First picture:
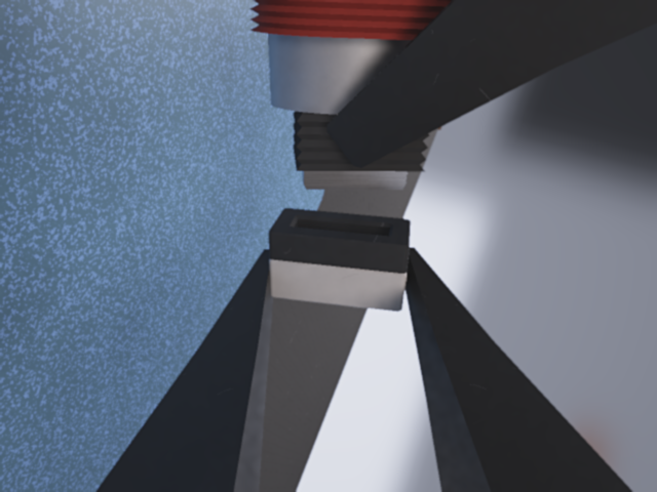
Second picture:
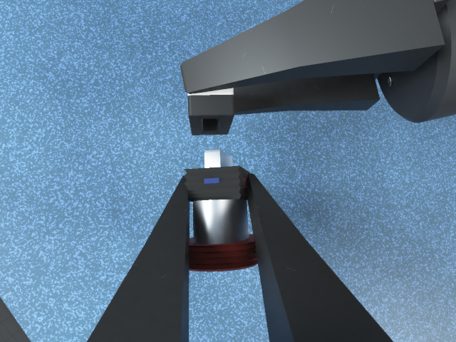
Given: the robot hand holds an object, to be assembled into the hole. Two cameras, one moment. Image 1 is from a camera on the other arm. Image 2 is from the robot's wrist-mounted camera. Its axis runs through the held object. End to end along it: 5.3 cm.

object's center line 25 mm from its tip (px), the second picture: (221, 204)
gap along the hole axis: 15 mm
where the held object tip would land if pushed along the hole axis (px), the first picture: (350, 230)
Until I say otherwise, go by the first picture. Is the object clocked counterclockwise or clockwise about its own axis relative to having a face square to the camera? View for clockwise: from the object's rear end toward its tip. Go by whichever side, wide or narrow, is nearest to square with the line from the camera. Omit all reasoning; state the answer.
counterclockwise
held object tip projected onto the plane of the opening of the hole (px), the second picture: (218, 124)
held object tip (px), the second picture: (219, 154)
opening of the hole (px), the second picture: (210, 126)
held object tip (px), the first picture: (352, 185)
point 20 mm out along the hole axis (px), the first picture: (344, 164)
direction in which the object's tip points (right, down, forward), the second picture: [-0.04, -0.99, 0.10]
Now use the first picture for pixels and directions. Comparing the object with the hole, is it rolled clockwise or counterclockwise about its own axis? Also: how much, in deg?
15° counterclockwise
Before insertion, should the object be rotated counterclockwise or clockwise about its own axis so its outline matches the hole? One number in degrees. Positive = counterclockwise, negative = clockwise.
-15
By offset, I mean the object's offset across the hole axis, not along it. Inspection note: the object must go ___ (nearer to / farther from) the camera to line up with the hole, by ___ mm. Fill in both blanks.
Farther from, 4 mm
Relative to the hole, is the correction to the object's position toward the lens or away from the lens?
Away from the lens
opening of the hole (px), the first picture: (342, 225)
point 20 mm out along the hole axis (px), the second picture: (212, 165)
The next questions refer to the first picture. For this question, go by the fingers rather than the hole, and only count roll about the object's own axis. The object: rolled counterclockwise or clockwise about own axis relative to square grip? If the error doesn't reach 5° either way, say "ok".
counterclockwise
